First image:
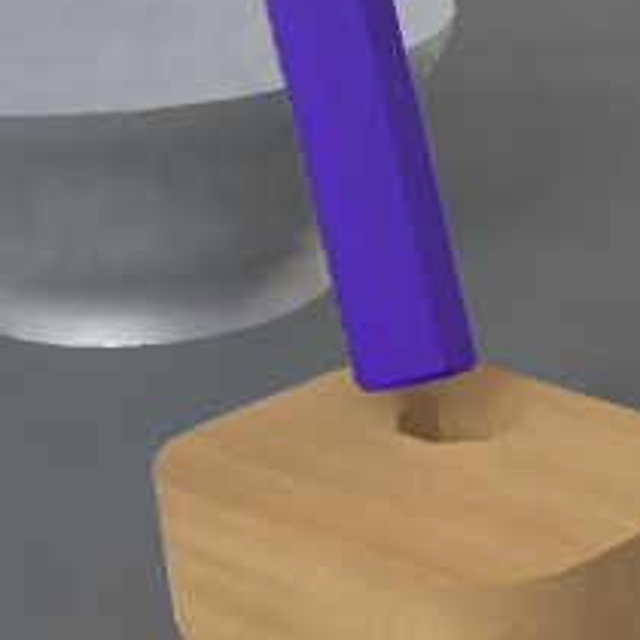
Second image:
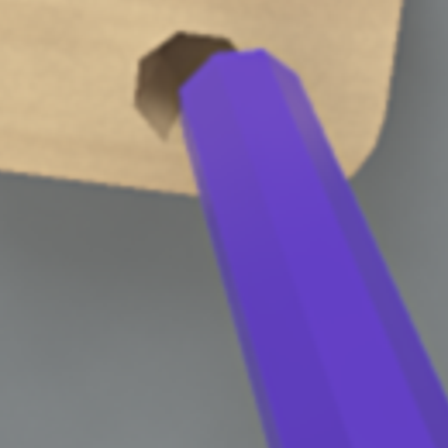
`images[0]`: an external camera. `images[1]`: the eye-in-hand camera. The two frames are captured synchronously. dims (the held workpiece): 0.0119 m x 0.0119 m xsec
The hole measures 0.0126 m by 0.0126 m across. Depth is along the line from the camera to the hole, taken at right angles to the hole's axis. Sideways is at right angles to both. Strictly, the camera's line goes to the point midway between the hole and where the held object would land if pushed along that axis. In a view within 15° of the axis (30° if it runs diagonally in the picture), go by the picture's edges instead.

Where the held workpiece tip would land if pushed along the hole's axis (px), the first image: (420, 409)
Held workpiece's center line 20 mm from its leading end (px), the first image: (371, 184)
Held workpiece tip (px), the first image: (418, 381)
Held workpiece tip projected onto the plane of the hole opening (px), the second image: (243, 88)
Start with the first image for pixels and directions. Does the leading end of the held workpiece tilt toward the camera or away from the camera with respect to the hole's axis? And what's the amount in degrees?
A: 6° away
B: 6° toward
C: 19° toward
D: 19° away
C
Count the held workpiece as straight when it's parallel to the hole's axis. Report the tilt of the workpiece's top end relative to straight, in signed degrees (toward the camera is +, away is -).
-19°
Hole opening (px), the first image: (461, 417)
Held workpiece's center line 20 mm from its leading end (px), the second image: (280, 212)
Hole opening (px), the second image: (196, 91)
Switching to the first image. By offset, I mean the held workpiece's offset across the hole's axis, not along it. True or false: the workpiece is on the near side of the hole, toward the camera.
False
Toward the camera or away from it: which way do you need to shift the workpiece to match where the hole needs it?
Toward
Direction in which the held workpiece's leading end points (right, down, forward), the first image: [0.20, 0.97, 0.16]
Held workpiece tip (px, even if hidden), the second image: (238, 99)
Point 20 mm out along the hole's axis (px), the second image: (157, 172)
